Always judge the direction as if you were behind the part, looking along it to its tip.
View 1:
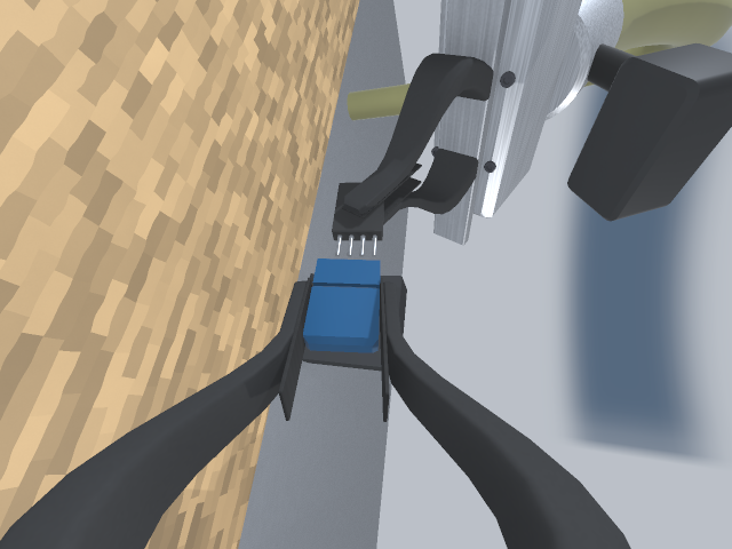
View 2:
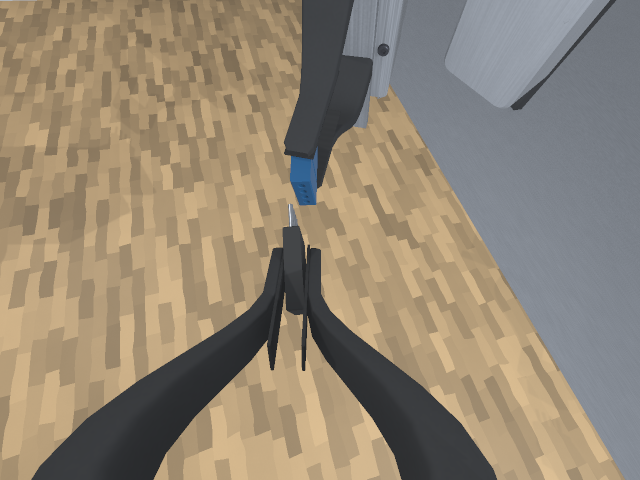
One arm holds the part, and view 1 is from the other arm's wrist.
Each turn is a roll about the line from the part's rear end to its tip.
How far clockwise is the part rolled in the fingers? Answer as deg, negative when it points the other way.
-4
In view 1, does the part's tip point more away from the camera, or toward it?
toward
